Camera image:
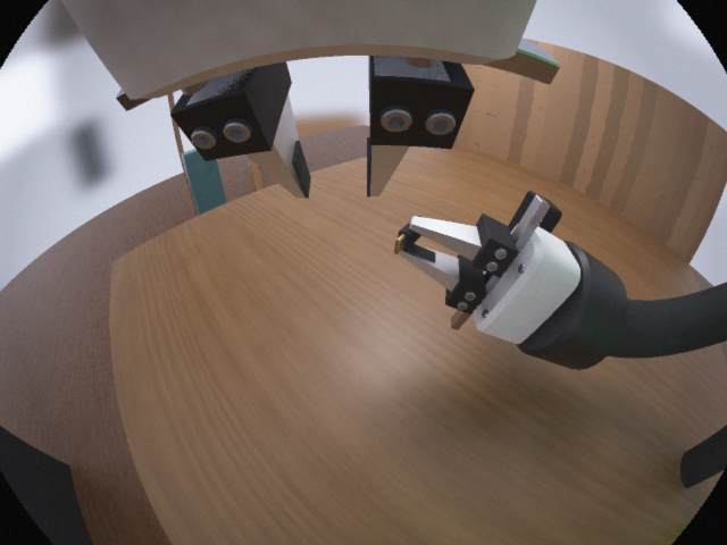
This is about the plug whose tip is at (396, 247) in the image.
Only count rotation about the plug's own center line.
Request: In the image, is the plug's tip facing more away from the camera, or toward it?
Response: Toward
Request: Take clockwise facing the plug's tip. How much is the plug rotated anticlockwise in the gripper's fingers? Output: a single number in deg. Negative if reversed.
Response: 13
